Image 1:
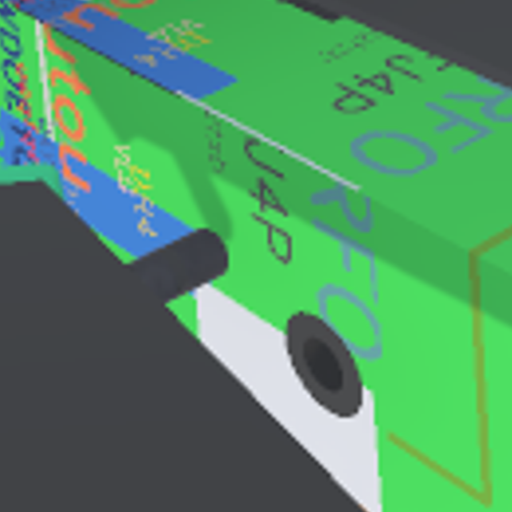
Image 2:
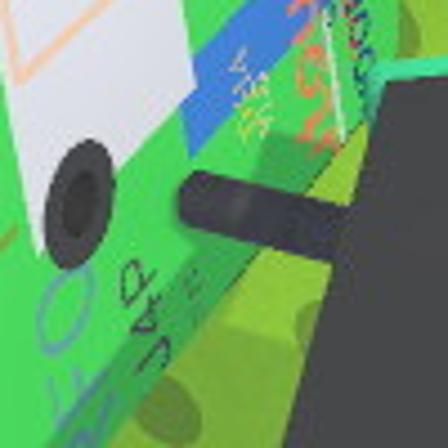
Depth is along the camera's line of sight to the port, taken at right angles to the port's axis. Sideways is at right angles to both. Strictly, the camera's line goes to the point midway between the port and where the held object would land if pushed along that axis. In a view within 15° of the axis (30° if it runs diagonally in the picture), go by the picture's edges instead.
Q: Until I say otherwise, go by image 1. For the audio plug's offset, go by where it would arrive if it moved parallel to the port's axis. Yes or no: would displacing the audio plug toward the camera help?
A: Yes
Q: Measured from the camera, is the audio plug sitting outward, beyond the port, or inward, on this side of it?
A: Outward
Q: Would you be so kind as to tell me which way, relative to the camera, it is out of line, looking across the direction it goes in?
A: Away from the camera
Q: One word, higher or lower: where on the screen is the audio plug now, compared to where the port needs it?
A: higher
